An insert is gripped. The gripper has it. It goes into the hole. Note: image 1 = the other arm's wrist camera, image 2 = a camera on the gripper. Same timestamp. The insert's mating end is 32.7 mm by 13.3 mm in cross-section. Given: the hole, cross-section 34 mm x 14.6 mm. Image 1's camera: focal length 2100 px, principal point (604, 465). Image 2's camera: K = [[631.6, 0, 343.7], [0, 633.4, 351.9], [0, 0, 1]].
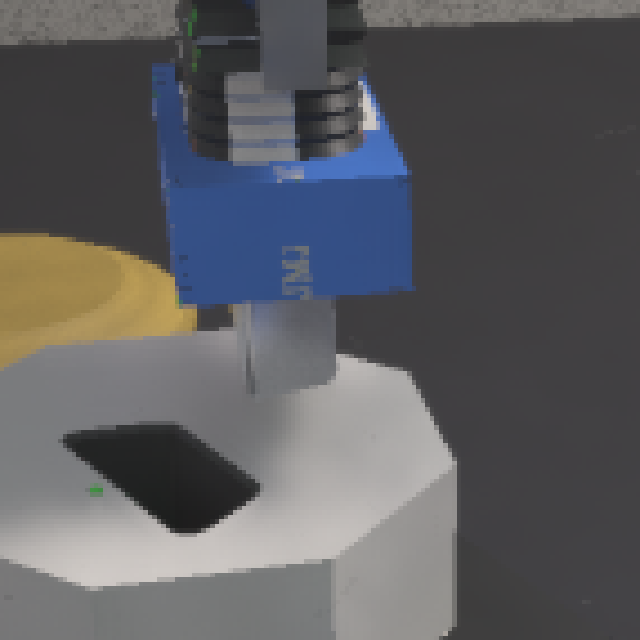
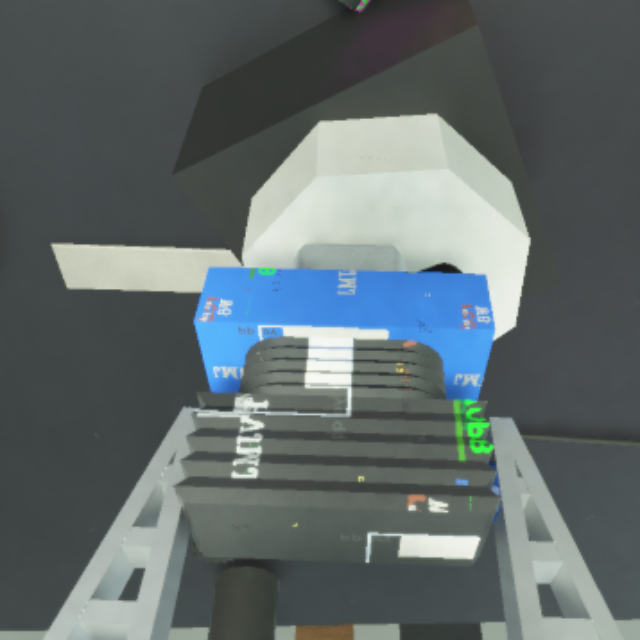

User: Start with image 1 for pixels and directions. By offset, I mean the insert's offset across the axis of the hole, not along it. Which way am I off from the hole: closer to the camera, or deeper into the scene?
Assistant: Deeper into the scene.
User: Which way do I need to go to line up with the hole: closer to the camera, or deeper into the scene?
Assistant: Closer to the camera.
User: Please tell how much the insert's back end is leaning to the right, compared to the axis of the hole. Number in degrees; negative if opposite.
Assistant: -1
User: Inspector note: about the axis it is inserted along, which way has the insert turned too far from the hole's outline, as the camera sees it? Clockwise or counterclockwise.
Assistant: clockwise
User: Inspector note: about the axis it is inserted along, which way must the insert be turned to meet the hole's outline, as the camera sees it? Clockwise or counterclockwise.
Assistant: counterclockwise
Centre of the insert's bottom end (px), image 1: (284, 354)
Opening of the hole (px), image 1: (167, 469)
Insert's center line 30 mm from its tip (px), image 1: (273, 158)
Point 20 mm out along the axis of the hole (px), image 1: (159, 339)
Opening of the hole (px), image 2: (413, 297)
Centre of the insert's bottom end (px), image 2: (349, 264)
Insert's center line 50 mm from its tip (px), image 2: (341, 430)
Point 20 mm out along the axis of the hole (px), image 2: (419, 350)
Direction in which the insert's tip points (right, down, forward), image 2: [0.04, -0.74, 0.67]
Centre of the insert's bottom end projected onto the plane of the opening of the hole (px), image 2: (349, 244)
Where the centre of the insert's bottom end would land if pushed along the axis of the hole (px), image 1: (286, 403)
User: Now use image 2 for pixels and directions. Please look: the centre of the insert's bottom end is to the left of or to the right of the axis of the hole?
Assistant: Left
